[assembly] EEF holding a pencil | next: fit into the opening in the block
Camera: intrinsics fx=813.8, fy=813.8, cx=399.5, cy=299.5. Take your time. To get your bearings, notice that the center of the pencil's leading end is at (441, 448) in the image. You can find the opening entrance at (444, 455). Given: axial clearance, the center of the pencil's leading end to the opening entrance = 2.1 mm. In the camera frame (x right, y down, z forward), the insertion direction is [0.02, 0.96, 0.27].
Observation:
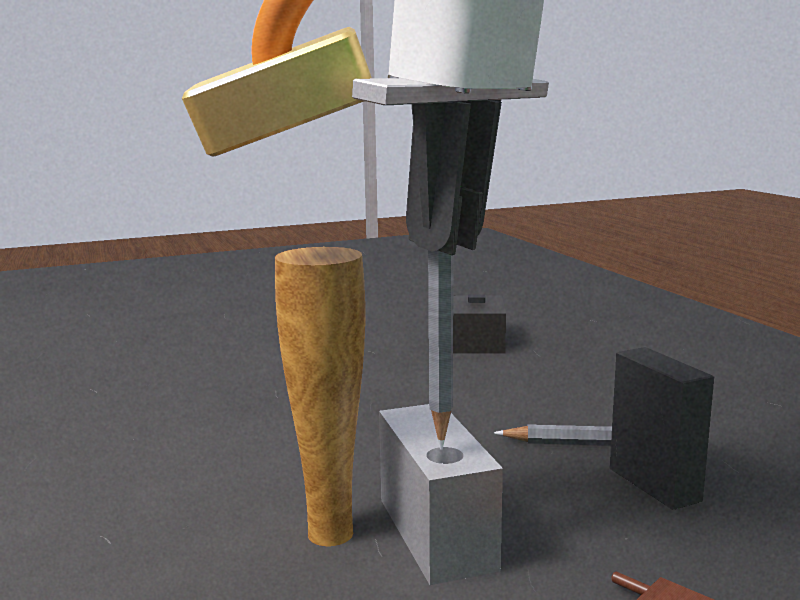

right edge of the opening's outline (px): (463, 455)
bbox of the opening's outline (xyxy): [426, 447, 463, 463]
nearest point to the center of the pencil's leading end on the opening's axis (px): (444, 450)
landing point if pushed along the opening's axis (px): (441, 453)
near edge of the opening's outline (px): (445, 463)
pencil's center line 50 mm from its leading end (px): (441, 327)

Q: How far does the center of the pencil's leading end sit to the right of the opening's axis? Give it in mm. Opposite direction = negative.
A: -1.4

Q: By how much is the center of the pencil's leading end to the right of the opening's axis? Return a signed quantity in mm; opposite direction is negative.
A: -1.4
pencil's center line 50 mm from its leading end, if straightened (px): (441, 327)
